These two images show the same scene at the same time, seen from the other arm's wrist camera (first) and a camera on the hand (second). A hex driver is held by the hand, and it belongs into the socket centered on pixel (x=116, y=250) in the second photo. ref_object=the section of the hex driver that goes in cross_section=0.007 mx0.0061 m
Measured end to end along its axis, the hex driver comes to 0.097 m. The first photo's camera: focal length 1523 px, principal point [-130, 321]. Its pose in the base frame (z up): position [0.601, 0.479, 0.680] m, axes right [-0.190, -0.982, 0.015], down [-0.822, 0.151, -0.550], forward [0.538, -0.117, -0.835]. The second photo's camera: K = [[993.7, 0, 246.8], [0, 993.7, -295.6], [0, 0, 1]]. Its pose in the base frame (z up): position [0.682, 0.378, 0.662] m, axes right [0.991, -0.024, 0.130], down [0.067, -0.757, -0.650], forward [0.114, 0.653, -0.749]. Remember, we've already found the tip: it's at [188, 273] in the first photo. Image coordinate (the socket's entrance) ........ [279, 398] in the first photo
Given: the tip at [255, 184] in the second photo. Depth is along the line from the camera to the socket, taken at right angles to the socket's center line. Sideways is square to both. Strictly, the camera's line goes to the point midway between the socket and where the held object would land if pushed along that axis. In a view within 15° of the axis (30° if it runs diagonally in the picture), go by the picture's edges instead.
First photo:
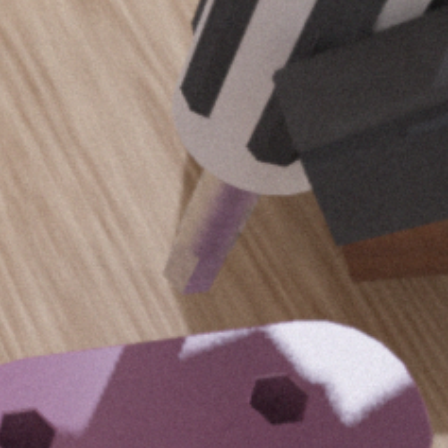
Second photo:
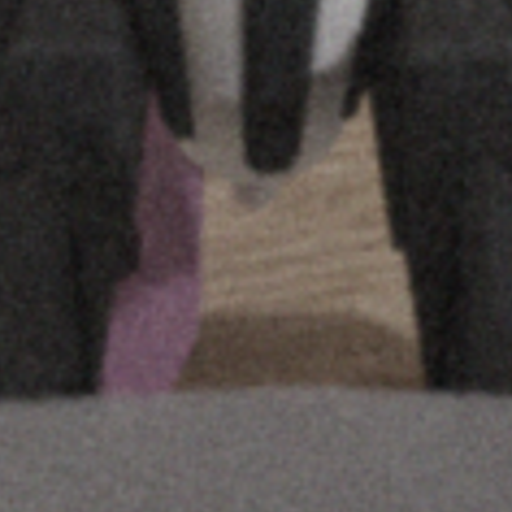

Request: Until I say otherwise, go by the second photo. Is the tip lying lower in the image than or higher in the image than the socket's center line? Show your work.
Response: Tip at [255, 184], socket at [116, 250]
Gap along the axis ≈ 4.0 mm
Pushed straight in, it lands at [251, 192]
Its miss has a component of 62.0 px toward the top of the picture
Scale that way ≈ 8.35 px/mm
Offset = 62.0 / 8.35 = 7.4 mm
Final answer: Higher
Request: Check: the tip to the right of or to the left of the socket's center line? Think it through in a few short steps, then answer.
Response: Tip at [255, 184], socket at [116, 250]
Gap along the axis ≈ 4.0 mm
Pushed straight in, it lands at [251, 192]
Its miss has a component of 132.7 px to the right
Scale that way ≈ 7.61 px/mm
Offset = 132.7 / 7.61 = 17.4 mm
Final answer: Right
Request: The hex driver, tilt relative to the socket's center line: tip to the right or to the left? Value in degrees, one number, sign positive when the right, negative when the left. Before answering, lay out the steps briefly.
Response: Tip at [255, 184]
50 mm back along its center line: [258, 29]
If it were straight, that would be at [327, 30]
The difference has a component of 68.6 px to the left
At about 10.55 px/mm, that's 68.6 / 10.55 = 6.5 mm
Its back end leans asin(6.5 / 50) = 7° that way, so its tip points to the right
Final answer: +7
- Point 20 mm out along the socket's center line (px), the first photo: [322, 308]
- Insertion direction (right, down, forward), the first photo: [-0.02, 0.55, 0.84]
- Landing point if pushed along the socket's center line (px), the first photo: [182, 291]
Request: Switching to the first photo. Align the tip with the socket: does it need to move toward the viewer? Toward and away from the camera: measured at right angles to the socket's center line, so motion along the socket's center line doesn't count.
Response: Yes
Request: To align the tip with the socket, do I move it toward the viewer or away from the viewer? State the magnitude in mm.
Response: 10.2 mm toward
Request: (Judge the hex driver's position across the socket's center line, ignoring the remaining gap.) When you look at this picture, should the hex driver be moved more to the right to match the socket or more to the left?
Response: right
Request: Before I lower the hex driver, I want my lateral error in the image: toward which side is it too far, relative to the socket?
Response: The left.
